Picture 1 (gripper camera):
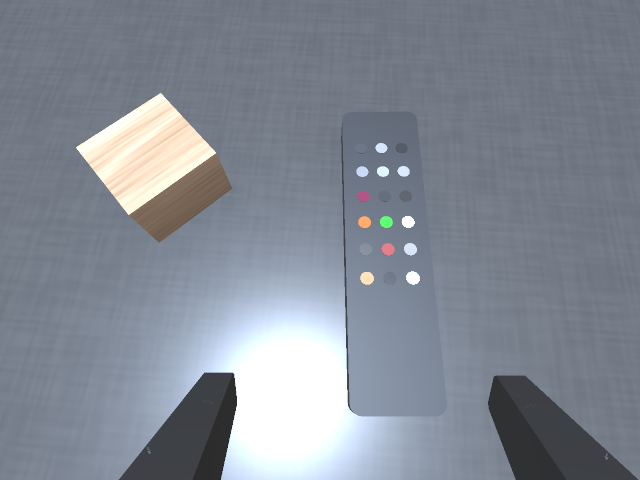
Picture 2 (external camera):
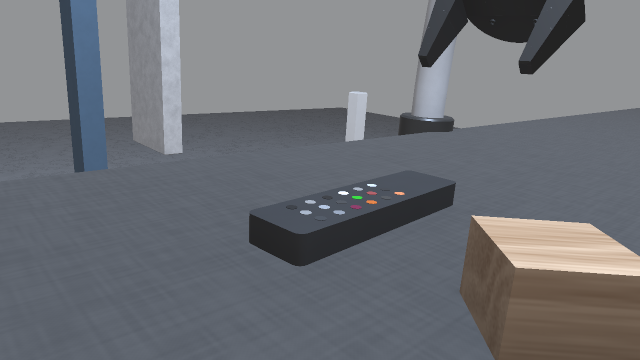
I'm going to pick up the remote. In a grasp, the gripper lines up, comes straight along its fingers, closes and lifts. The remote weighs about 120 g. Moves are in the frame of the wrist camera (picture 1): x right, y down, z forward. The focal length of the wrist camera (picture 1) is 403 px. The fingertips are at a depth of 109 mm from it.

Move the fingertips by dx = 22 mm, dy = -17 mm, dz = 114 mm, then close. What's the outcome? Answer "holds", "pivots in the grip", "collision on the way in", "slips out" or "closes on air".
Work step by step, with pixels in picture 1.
Open fingertips: (318, 280) and (443, 281)
Their height above the table: 6 mm
Way in: clear.
The fingers overlap it by 23 mm from their tips.
Width at the pads: 45 mm
Once gripped, the pads press on it head-on.
Weight: about 120 g
Center of mass: (385, 248)
The pads can hold that.
Answer: holds

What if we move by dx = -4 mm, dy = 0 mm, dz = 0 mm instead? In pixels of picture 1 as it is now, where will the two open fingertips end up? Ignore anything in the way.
(219, 386) and (474, 389)

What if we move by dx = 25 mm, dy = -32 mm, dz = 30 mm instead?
(325, 263) and (526, 264)

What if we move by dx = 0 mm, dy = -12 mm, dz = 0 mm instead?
(235, 343) and (490, 345)

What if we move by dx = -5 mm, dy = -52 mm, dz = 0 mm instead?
(216, 194) and (471, 194)
